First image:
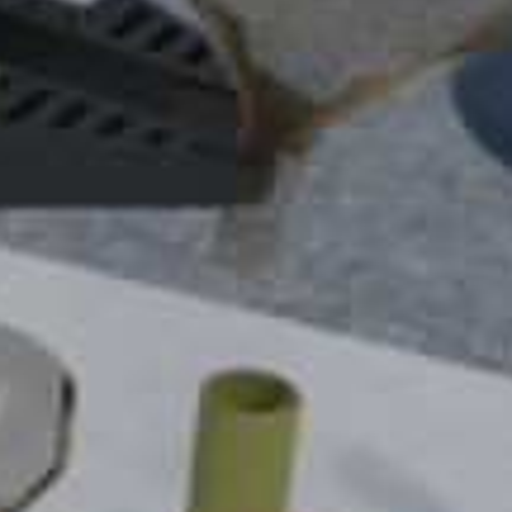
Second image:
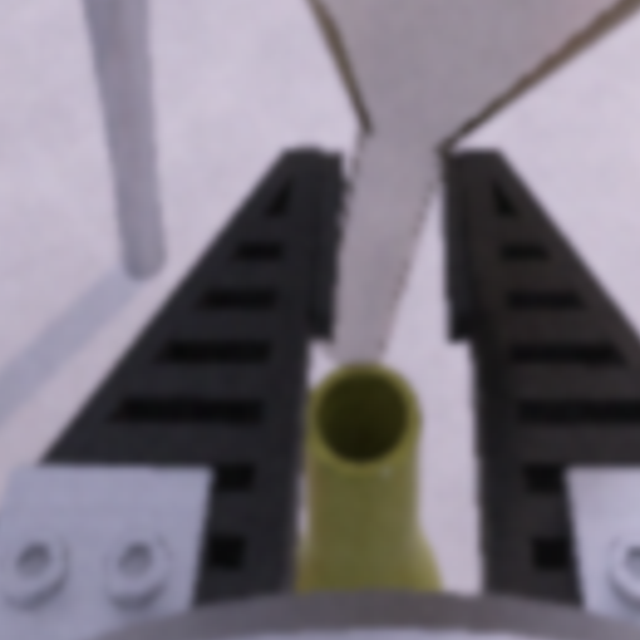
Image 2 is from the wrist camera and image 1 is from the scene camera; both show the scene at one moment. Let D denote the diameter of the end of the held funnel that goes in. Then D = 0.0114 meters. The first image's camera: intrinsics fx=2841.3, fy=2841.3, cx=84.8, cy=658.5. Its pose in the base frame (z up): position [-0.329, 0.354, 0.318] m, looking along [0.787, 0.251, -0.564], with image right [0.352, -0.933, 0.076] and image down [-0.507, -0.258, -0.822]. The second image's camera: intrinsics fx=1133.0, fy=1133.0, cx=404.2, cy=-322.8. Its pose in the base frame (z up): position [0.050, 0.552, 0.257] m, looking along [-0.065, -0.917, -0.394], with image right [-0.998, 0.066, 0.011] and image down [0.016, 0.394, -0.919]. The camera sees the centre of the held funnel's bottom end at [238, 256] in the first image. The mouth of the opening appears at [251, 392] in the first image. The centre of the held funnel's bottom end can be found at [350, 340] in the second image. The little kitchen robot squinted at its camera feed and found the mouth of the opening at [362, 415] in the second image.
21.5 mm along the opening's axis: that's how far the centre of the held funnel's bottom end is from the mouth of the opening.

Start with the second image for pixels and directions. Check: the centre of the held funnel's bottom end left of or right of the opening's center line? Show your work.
Leading end at [350, 340], opening at [362, 415]
Gap along the axis ≈ 21.5 mm
Pushed straight in, it lands at [352, 454]
Its miss has a component of 10.6 px left
Scale that way ≈ 7.57 px/mm
Offset = 10.6 / 7.57 = 1.4 mm
Answer: left

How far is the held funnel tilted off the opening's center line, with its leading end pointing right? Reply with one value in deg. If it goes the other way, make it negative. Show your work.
Leading end at [350, 340]
30 mm back along its center line: [407, 121]
If it were straight, that would be at [348, 156]
The difference has a component of 59.9 px right
At about 8.66 px/mm, that's 59.9 / 8.66 = 6.9 mm
Its rear end leans asin(6.9 / 30) = 13° that way, so its leading end points left
Answer: -13

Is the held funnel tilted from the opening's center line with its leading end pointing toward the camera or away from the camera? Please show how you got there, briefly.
Leading end at [350, 340]
30 mm back along its center line: [407, 121]
If it were straight, that would be at [348, 156]
The difference has a component of 43.6 px away from the camera
At about 6.65 px/mm, that's 43.6 / 6.65 = 6.6 mm
Its rear end leans asin(6.6 / 30) = 13° that way, so its leading end points toward the camera
Answer: toward

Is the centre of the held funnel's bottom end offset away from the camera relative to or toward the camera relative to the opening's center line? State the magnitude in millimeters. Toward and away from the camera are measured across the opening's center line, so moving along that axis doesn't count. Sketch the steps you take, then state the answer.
The second image: leading end at [350, 340], opening at [362, 415]
The first image: leading end at [238, 256], opening at [251, 392]
Let g be the gap along the axis, d the offset away from the second image's camera, and s the offset to the right in the second image
s ≈ -1.4 mm
In the second image it looks 7.8 mm out along the axis: 0.56 g + 0.83 d + 0.01 s = 7.8
In the first image it looks 20.2 mm out along the axis: 0.88 g - 0.13 d - 0.46 s = 20.2
Solving: g = 21.5 mm, d = -5.1 mm
Answer: toward, 5.1 mm

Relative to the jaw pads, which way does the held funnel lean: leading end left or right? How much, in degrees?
left, 13°
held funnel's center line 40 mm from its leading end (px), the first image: [304, 53]
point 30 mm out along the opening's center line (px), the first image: [273, 216]
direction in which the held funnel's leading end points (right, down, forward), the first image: [-0.19, 0.61, 0.77]
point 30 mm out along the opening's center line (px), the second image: [361, 255]
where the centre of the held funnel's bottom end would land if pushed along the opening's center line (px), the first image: [224, 380]

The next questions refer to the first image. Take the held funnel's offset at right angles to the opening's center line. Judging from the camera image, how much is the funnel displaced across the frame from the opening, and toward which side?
4.4 mm toward the left

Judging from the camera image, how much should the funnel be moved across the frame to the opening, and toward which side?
4.4 mm toward the right
